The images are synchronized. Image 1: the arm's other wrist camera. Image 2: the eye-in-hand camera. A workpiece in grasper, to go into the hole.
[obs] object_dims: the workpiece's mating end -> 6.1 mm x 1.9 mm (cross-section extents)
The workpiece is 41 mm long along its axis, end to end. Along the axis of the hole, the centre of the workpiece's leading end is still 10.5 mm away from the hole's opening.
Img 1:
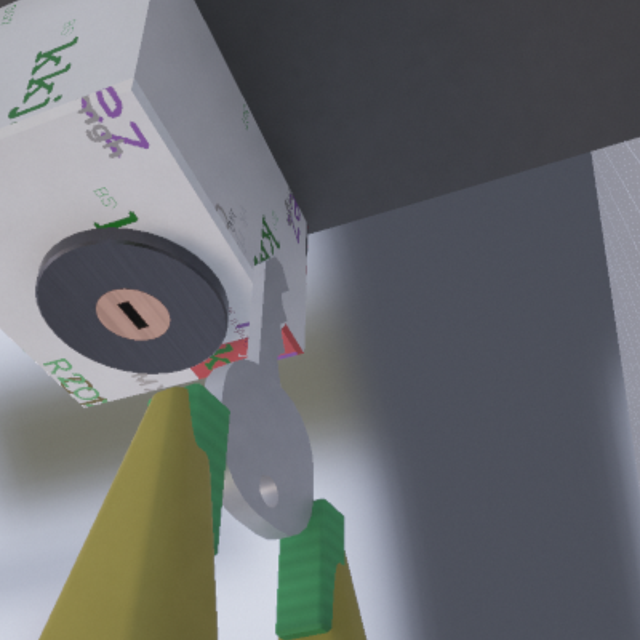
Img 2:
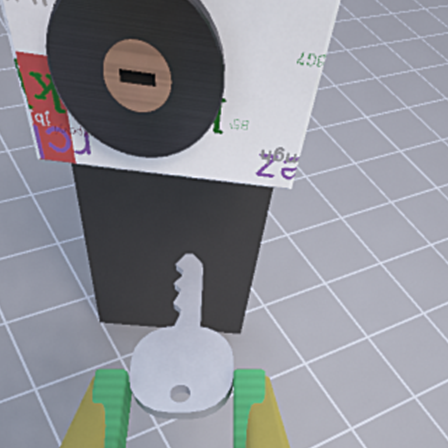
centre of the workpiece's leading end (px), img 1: (273,263)
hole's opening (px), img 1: (133,315)
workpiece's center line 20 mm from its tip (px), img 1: (265,377)
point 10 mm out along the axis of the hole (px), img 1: (125,361)
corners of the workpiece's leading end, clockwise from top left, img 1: (263,261), (275,256), (282,265), (270,269)
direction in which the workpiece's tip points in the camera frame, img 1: [0.00, -0.88, 0.47]
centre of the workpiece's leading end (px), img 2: (189,257)
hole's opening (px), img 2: (137,77)
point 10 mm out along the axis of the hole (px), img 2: (132,110)
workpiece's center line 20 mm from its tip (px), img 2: (185,326)
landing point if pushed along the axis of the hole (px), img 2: (191,225)
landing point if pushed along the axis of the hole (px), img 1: (276,210)
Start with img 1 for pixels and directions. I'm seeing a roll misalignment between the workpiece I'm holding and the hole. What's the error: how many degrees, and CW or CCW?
7.7° CCW
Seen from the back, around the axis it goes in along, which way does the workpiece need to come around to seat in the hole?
Clockwise
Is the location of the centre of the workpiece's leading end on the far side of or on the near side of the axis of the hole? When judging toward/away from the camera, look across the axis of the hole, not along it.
near side
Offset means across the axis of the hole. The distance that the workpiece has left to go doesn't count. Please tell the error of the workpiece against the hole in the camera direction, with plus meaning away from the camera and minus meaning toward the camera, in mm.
-27.1 mm
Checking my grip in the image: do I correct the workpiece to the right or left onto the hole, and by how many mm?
Left, 19.6 mm
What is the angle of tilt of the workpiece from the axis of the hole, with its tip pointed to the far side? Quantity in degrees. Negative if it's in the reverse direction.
-0.2
